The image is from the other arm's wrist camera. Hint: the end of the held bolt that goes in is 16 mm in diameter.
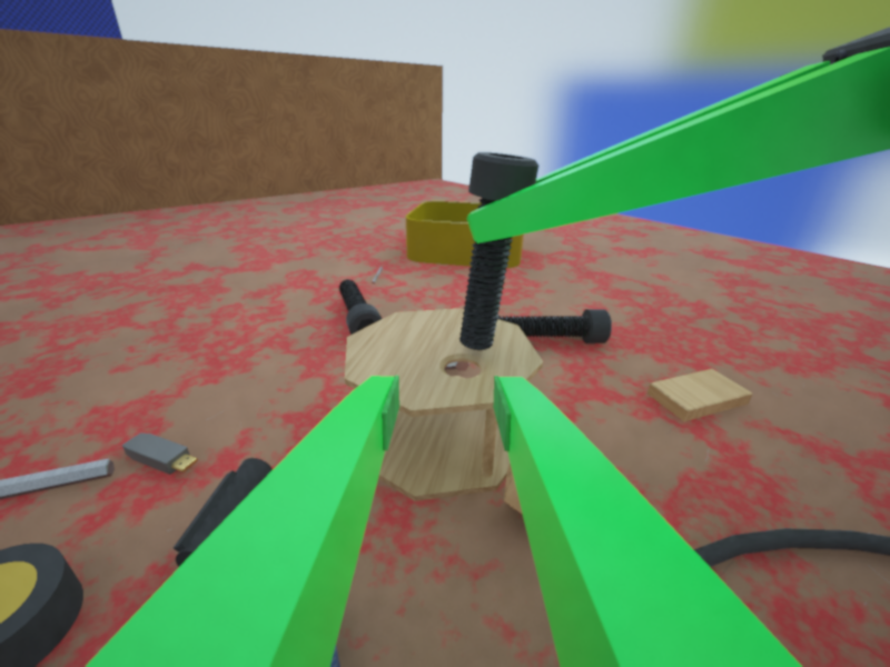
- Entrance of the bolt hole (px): (462,365)
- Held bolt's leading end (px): (476,342)
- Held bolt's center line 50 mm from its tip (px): (493,233)
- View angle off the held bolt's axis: 61°
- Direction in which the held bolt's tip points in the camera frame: [-0.11, 0.88, 0.47]
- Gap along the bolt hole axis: 6.0 mm
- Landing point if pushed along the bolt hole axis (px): (475,353)
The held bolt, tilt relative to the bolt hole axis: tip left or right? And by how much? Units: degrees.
Left, 6°
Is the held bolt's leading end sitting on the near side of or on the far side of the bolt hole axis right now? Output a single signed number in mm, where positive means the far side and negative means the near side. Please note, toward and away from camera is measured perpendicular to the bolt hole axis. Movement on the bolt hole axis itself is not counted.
10.6
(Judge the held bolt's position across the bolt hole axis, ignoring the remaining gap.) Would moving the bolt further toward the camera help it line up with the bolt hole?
Yes
